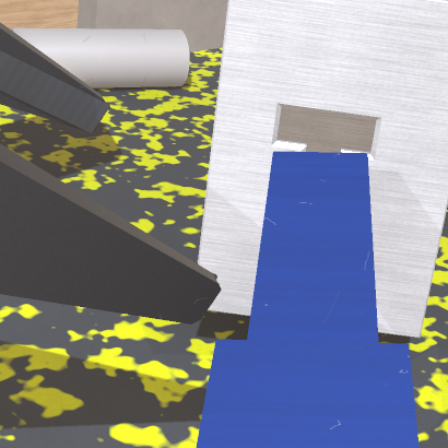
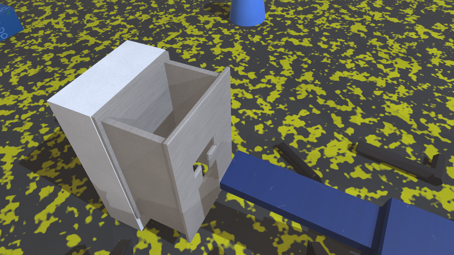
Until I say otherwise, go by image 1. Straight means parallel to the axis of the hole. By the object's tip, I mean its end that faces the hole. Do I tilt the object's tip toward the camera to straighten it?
No.
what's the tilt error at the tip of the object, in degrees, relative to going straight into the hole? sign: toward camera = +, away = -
+4°
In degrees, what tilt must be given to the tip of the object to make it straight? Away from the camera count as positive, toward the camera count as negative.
+4°
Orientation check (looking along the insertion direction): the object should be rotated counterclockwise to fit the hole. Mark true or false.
False
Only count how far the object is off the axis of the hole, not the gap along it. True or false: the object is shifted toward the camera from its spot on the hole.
False
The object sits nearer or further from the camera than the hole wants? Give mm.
Further, 2.9 mm.
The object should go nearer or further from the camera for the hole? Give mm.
Nearer, 2.9 mm.
